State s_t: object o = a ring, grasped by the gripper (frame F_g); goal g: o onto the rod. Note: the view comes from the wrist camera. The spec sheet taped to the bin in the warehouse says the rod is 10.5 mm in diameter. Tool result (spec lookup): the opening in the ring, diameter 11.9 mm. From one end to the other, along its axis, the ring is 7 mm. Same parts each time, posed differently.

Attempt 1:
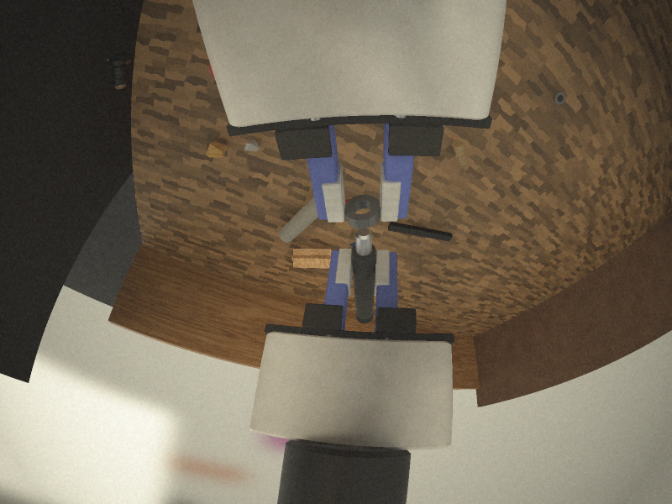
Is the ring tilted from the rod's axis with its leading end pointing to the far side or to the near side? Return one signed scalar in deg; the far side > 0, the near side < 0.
1

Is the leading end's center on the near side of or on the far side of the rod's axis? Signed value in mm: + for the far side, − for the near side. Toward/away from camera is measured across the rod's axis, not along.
2.4

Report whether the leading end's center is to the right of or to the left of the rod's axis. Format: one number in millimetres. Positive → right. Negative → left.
0.4

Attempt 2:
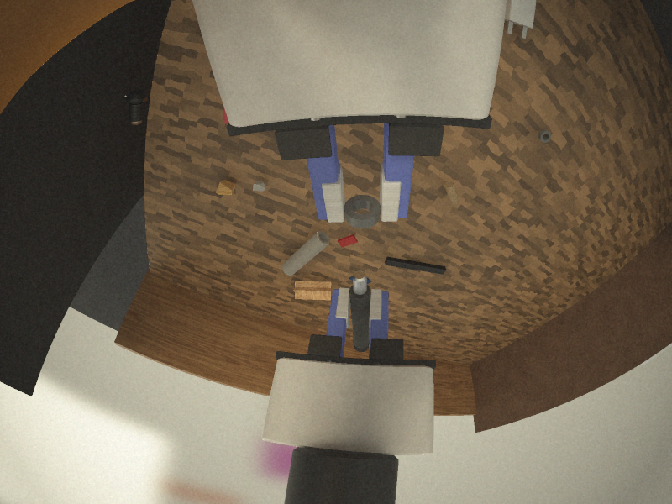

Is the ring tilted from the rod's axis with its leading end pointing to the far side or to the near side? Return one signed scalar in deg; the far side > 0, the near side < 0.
6

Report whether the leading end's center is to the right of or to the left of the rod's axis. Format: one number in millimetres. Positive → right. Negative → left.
3.2

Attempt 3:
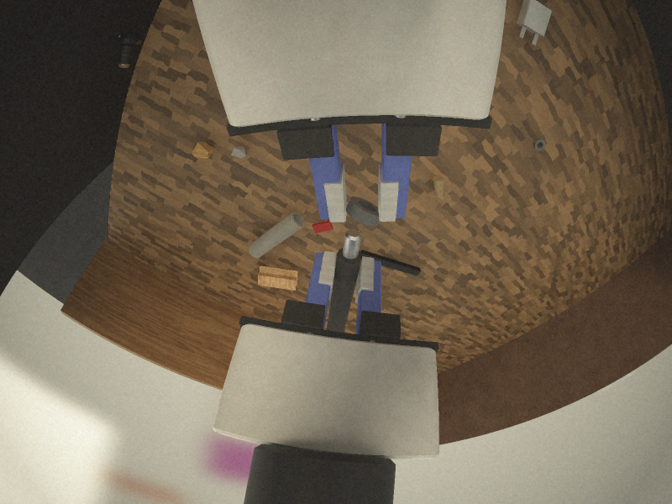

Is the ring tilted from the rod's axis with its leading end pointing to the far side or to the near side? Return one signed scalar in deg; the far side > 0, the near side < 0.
-17

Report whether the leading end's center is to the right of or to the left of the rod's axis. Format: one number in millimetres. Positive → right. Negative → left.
2.5

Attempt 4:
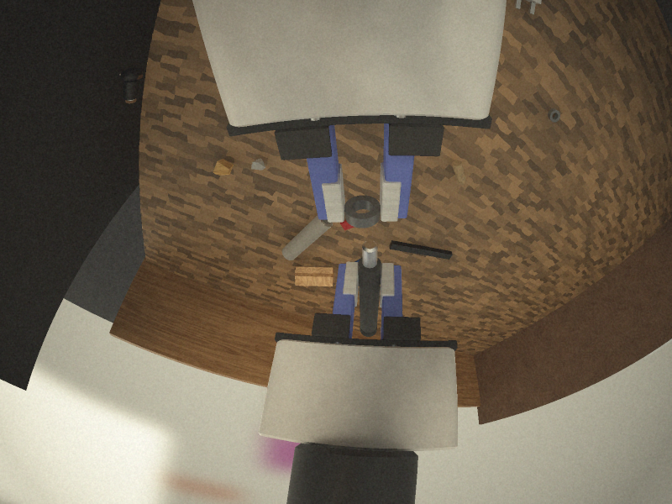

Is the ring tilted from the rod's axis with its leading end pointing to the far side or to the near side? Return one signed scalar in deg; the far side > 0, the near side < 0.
2

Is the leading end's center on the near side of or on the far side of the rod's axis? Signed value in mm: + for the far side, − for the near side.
0.1

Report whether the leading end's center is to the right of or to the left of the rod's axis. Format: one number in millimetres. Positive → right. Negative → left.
-4.2
